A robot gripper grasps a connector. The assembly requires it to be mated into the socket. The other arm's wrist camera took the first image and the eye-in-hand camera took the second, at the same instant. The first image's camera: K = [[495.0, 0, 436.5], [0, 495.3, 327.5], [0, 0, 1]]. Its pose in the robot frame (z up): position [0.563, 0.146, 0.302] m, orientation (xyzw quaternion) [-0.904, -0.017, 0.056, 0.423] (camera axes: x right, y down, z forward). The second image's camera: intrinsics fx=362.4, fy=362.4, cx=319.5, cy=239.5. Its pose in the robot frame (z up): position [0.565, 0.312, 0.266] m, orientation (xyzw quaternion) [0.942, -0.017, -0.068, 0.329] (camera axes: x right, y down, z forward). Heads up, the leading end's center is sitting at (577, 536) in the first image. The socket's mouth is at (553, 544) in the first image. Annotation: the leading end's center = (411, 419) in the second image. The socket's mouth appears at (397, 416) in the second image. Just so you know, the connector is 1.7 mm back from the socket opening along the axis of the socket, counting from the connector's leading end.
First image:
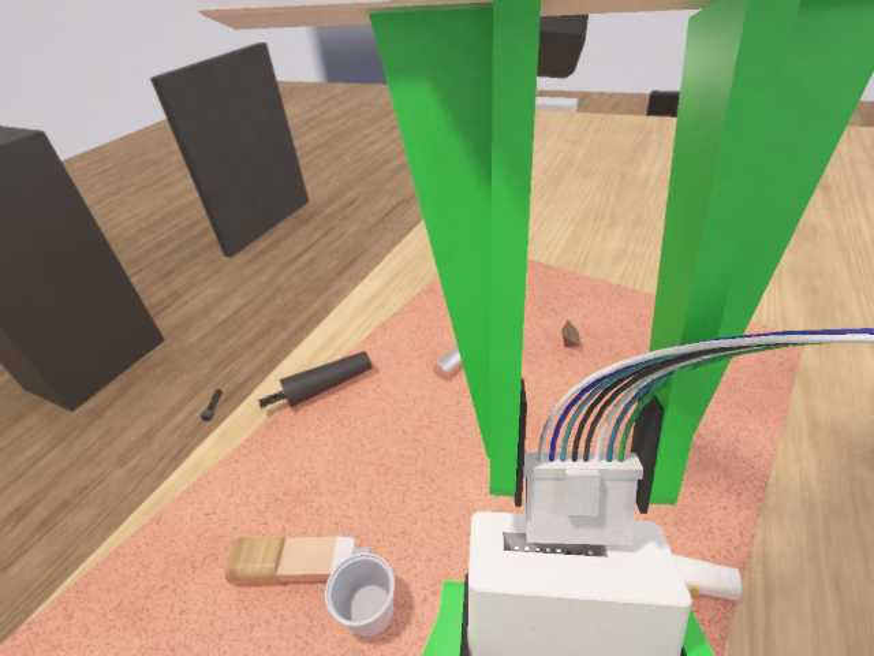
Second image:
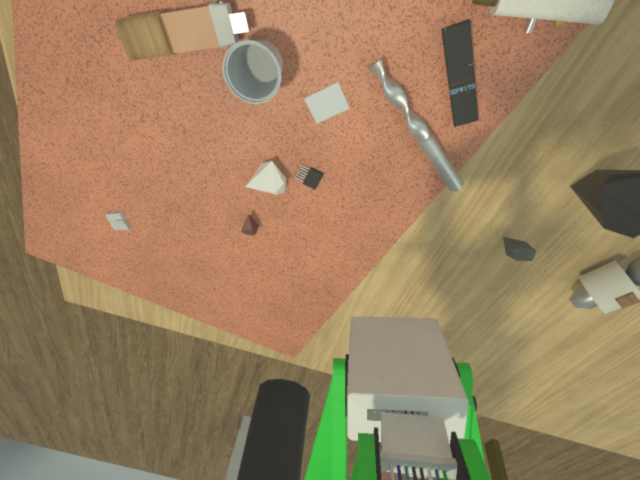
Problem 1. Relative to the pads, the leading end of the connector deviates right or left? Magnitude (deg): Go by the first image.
3 degrees right
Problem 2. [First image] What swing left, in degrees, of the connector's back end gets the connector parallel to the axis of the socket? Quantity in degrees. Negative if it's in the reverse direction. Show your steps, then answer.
Leading end at (577, 536)
10 mm back along its center line: (578, 492)
If it were straight, that would be at (581, 493)
The difference has a component of 2.8 px left
At about 5.73 px/mm, that's 2.8 / 5.73 = 0.5 mm
Its back end leans asin(0.5 / 10) = 3° that way, so its leading end points right
So: -3
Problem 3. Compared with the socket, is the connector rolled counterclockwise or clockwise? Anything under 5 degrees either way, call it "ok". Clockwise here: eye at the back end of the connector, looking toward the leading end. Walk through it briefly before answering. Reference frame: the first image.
Across its leading end, its midline runs from (526, 535) to (628, 537)
Matched to the socket, that would run from (526, 535) to (628, 537)
So it's rolled about 0°
So: ok
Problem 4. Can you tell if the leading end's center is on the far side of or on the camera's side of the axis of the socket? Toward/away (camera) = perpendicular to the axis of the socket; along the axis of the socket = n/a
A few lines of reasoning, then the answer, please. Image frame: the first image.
The first image: leading end at (577, 536), socket at (553, 544)
The second image: leading end at (411, 419), socket at (397, 416)
Let g be the gap along the axis, d the offset away from the first image's camera, and s the offset to the right in the first image
s ≈ 4.1 mm
In the first image it looks 2.1 mm out along the axis: 0.73 g + 0.68 d - 0.02 s = 2.1
In the second image it looks 1.2 mm out along the axis: 0.71 g - 0.67 d + 0.23 s = 1.2
Solving: g = 1.7 mm, d = 1.4 mm
So: far side
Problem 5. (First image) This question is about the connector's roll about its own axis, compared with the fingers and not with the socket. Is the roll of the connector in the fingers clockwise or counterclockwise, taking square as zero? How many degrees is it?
0 degrees
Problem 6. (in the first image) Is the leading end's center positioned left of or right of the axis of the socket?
right
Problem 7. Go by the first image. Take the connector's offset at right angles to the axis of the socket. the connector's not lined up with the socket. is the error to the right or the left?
to the right
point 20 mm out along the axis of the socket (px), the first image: (561, 455)
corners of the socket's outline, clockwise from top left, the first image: (502, 531), (603, 538), (608, 557), (503, 550)
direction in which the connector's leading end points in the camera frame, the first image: [0.06, 0.94, 0.33]
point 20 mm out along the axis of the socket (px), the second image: (404, 474)
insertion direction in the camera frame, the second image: [0.10, -0.33, 0.94]
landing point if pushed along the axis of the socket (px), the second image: (410, 415)
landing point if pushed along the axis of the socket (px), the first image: (576, 543)
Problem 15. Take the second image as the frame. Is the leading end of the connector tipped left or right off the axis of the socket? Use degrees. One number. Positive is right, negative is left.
3
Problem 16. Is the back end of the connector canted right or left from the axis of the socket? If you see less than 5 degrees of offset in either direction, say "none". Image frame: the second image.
none
